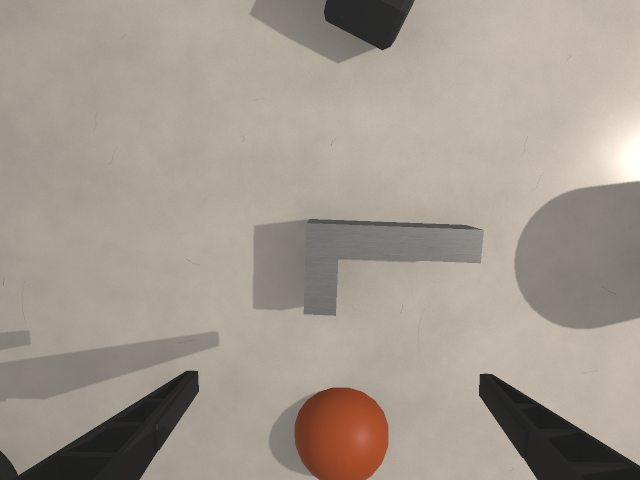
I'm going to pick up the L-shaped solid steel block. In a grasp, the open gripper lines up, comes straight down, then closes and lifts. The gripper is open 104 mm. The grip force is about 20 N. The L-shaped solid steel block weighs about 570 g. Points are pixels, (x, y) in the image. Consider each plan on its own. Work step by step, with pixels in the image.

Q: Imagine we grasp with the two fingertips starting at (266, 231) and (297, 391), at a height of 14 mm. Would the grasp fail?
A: Way in: clear.
Between the pads: nothing. They close 11 mm to the side of it.
Answer: Yes

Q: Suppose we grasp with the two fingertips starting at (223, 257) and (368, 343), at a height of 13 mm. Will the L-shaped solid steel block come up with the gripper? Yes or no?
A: Way in: clear.
The fingers overlap it by 17 mm from their tips.
They only catch its edge, so the first finger pushes it aside.
Answer: No

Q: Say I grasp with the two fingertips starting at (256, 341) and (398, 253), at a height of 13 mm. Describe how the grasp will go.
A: Way in: a finger hits the L-shaped solid steel block at (406, 260).
Answer: A finger hits the L-shaped solid steel block on the way in.

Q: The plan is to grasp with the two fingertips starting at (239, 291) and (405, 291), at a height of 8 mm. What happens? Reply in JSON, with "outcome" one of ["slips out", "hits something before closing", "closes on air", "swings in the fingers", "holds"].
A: Way in: clear.
The fingers overlap it by 22 mm from their tips.
Width at the pads: 18 mm
Once gripped, the pads press on it head-on.
Weight: about 570 g
Center of mass: (371, 250), 41 mm horizontally from the middle of where it's gripped
The pads can hold that.
Answer: {"outcome": "holds"}

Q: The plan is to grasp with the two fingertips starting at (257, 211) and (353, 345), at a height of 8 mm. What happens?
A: Way in: clear.
The fingers overlap it by 22 mm from their tips.
They meet a corner or a slope.
That's too steep for friction to hold.
Answer: It slips out as the fingers close.
